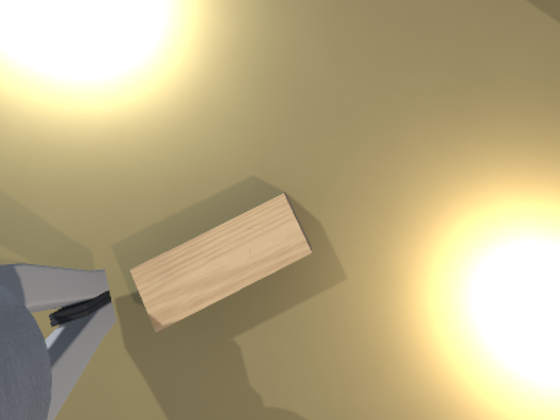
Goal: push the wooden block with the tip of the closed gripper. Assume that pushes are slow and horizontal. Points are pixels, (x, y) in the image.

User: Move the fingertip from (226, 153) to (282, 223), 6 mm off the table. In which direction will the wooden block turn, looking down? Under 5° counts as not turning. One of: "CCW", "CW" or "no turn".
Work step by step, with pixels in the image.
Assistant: In the image, it goes mostly down.
The center of mass is at (225, 257). Projected to the push's height, it's at (228, 254).
The push's line passes right of the center of mass.
Pushing down, right of the center of mass, turns it clockwise.
Answer: CW
